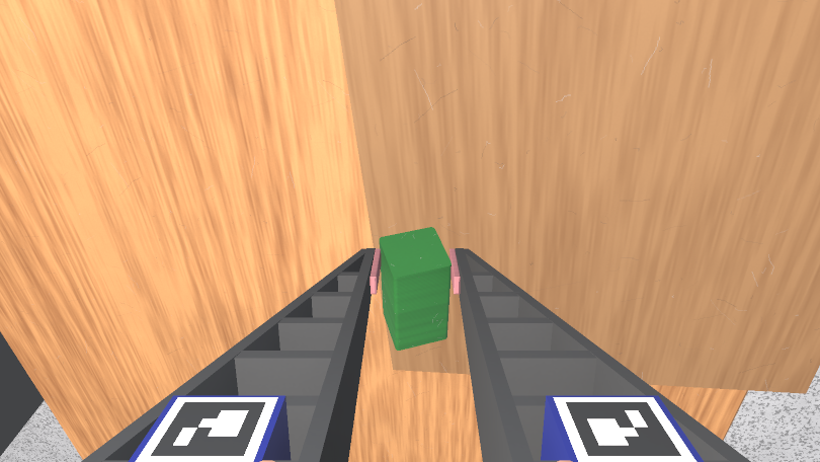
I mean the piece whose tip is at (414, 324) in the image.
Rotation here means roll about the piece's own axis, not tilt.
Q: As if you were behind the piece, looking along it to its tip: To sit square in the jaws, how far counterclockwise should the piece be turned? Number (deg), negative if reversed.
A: -16.9
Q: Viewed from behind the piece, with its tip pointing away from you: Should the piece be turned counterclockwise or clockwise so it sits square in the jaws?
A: clockwise
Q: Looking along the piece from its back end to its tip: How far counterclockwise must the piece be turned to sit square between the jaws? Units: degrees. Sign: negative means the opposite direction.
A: -16.9
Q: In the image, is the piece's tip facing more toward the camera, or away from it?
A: away
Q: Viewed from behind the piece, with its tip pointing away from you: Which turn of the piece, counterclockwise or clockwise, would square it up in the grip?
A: clockwise
